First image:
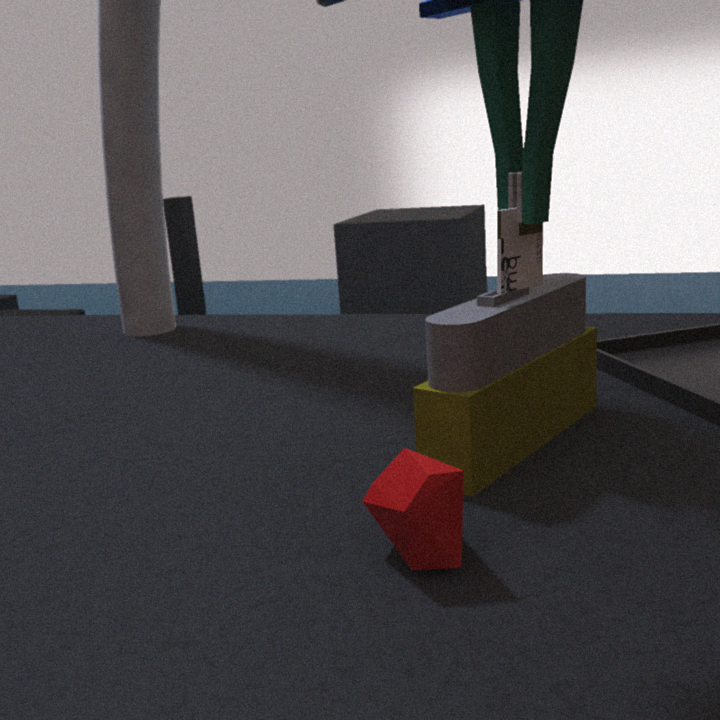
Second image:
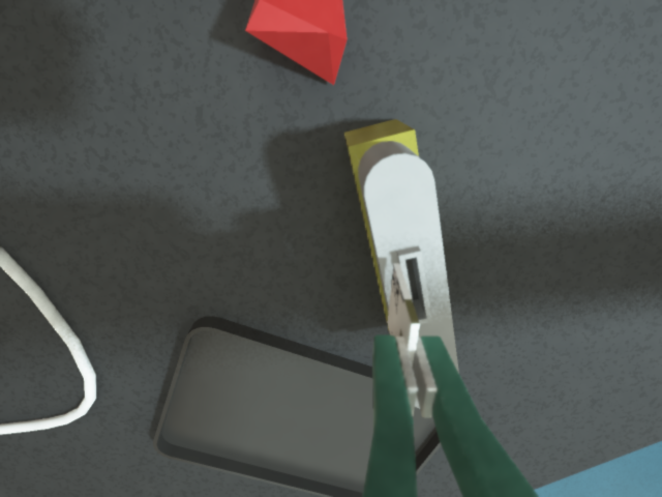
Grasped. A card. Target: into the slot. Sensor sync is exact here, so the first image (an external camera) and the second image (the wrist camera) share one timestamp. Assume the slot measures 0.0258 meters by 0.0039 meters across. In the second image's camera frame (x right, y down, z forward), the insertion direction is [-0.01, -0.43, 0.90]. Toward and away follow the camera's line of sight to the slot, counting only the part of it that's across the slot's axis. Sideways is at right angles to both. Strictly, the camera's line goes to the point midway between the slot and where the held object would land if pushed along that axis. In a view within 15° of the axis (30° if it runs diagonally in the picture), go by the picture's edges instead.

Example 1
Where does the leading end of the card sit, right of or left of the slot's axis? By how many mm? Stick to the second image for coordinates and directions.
8 mm left

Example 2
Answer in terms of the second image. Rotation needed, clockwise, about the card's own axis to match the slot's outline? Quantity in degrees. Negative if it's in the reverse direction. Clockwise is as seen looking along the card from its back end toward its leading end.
-15

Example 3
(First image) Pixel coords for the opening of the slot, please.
(503, 290)

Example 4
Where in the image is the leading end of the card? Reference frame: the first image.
(520, 288)

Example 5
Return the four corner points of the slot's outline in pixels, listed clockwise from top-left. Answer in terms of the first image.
(483, 295), (514, 284), (523, 284), (491, 296)

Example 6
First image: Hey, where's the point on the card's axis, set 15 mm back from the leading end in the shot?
(520, 251)

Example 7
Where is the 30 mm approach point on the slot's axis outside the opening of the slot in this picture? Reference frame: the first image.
(502, 215)

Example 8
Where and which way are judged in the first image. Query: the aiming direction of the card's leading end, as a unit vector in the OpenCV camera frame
[0.05, 0.96, 0.28]

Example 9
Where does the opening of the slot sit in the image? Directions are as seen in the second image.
(416, 290)

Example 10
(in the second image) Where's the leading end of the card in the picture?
(393, 293)

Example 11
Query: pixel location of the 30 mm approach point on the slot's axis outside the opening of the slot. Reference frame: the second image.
(441, 348)

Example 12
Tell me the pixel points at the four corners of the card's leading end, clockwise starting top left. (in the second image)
(393, 263), (399, 263), (393, 322), (387, 322)

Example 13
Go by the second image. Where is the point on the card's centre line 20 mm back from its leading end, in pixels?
(402, 331)

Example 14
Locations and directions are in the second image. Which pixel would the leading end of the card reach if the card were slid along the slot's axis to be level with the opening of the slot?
(392, 292)

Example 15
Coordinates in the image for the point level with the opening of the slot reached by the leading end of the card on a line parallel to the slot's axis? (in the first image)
(520, 291)

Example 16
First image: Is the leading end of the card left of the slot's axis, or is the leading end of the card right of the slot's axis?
right

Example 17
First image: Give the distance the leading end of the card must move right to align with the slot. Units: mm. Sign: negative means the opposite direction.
-7
